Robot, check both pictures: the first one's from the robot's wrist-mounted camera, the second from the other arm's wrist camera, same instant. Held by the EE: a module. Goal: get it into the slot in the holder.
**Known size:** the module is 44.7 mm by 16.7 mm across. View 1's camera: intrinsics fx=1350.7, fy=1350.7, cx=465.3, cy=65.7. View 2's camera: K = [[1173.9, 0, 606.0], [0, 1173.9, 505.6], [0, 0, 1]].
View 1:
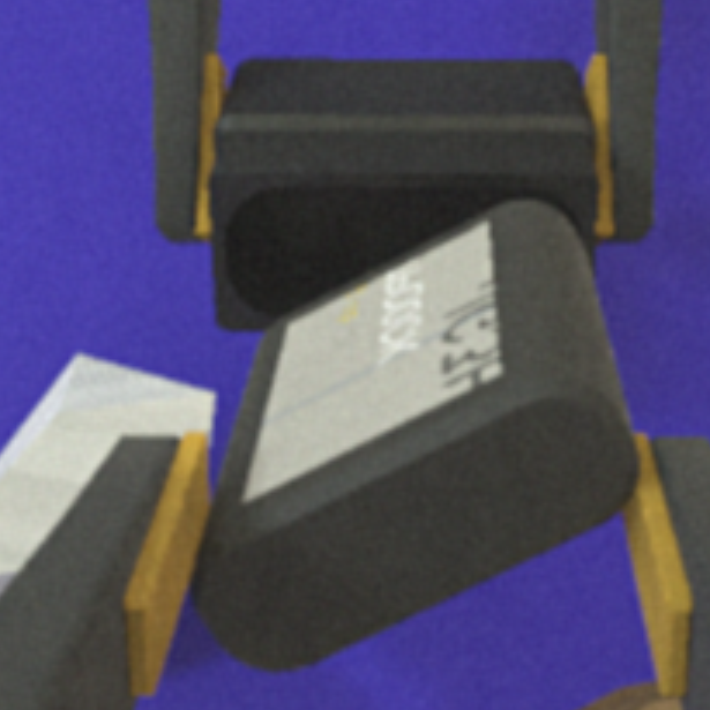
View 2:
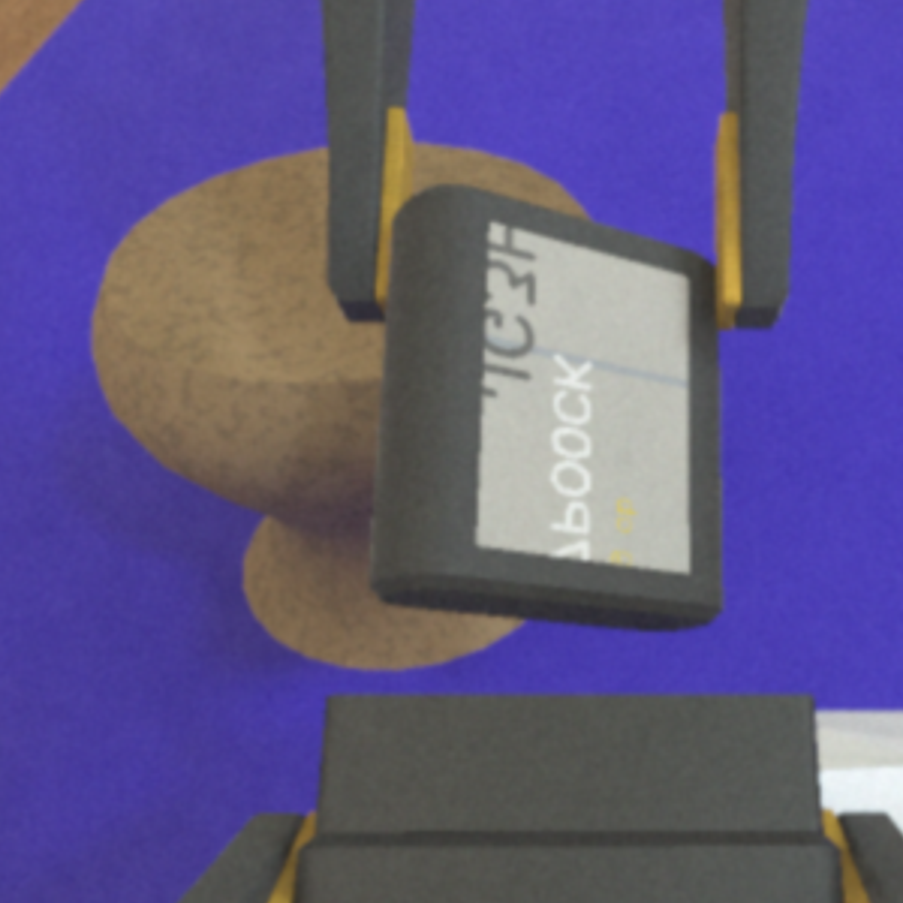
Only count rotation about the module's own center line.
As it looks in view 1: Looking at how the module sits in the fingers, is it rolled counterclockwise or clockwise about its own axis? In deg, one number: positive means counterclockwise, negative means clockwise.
29
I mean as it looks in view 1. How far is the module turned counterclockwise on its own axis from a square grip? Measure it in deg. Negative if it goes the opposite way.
29
